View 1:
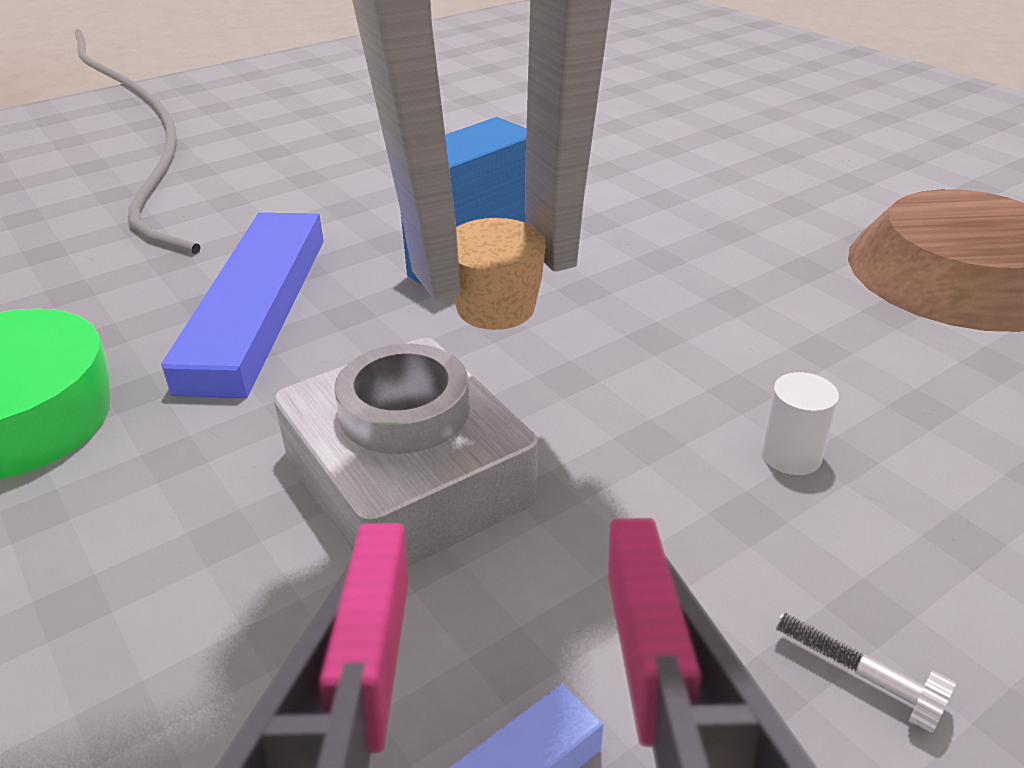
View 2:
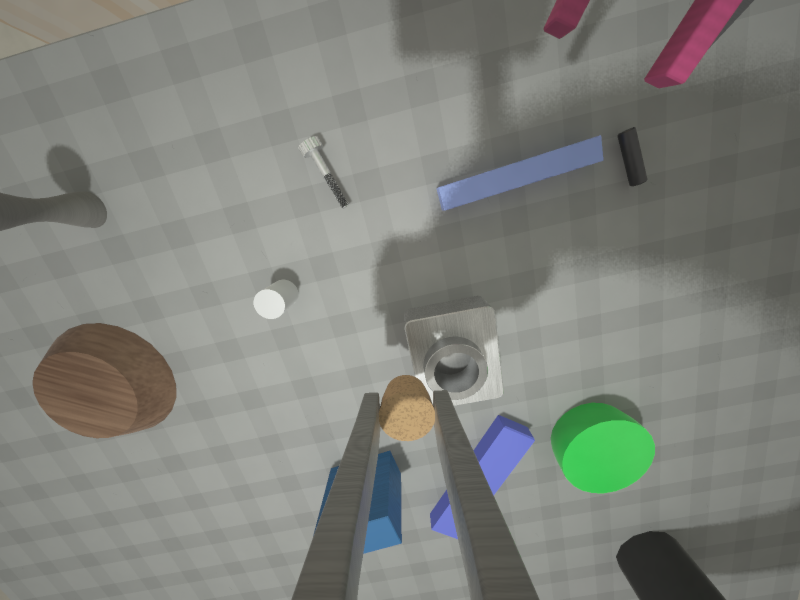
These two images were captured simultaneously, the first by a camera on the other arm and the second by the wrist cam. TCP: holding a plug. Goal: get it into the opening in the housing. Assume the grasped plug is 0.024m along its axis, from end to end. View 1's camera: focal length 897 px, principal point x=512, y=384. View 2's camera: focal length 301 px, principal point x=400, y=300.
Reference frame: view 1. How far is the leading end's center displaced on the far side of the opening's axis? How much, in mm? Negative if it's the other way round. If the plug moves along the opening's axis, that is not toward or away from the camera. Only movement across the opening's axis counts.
13.8
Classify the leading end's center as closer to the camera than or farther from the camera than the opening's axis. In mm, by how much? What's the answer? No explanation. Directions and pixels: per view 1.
13.8 mm farther
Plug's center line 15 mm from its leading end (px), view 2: x=406, y=407
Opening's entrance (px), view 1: x=401, y=380
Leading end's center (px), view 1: x=495, y=307
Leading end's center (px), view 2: x=405, y=393
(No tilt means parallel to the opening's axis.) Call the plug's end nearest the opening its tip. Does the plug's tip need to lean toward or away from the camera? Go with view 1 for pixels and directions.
It needs to lean toward the camera.
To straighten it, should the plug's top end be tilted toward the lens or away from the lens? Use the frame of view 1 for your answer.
Away from the lens, 2 degrees.
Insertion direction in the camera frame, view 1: [0.02, 0.80, 0.60]
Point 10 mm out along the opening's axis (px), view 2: x=459, y=381
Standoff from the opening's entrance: 16.8 mm
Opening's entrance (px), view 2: x=456, y=373
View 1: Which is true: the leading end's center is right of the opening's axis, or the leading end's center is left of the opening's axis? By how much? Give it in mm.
32.0 mm right
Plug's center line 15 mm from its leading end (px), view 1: x=495, y=267
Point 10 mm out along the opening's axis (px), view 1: x=398, y=355
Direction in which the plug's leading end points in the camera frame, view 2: [-0.01, -0.26, 0.97]
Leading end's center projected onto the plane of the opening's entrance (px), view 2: x=405, y=378
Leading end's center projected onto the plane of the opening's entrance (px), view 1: x=497, y=349
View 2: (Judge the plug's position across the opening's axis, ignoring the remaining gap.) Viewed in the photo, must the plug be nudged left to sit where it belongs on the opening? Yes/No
No
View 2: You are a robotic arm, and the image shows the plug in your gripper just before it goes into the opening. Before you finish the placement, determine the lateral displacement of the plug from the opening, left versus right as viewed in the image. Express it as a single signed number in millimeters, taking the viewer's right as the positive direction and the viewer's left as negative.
-34.7 mm
